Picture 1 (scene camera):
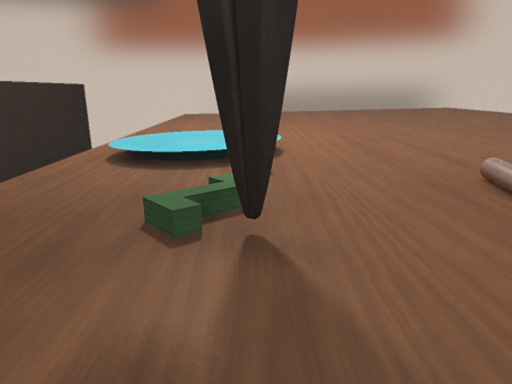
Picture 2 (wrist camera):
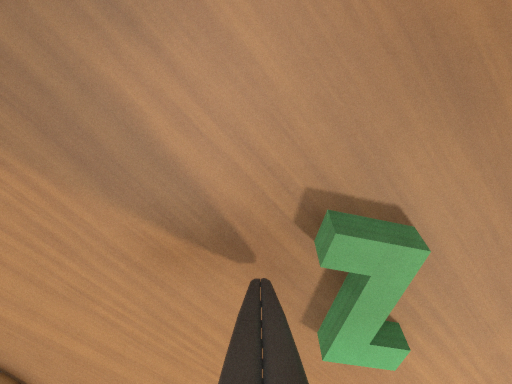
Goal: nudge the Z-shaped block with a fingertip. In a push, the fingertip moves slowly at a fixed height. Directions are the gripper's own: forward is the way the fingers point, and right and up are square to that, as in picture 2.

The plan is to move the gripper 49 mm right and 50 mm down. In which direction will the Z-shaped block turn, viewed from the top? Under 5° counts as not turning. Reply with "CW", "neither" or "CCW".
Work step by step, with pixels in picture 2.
The push goes from (260, 281) to (360, 352).
In picture 2, it goes mostly right.
The center of mass is at (364, 298).
The push's line passes below the center of mass.
Pushing right, below the center of mass, turns it counterclockwise.
Answer: CCW

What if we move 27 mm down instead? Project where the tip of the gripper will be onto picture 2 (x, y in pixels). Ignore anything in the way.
(260, 324)
